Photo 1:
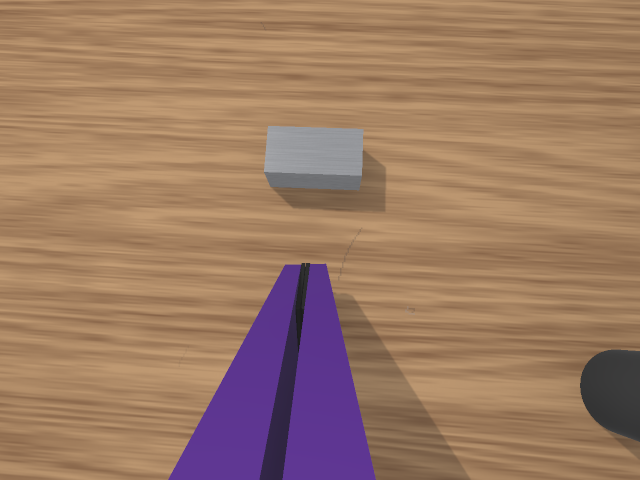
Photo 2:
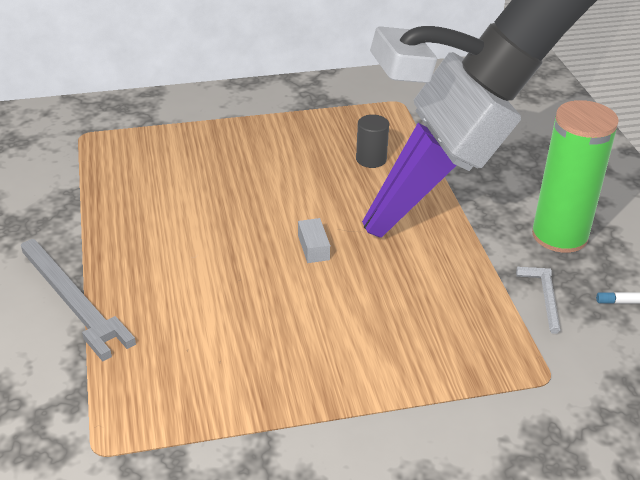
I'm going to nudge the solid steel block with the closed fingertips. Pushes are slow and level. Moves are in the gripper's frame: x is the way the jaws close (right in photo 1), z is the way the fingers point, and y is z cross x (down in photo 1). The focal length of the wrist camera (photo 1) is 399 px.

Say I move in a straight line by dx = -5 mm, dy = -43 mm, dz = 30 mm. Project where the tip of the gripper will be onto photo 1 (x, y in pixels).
(293, 162)

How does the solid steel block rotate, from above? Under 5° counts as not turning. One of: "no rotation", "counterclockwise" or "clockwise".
clockwise
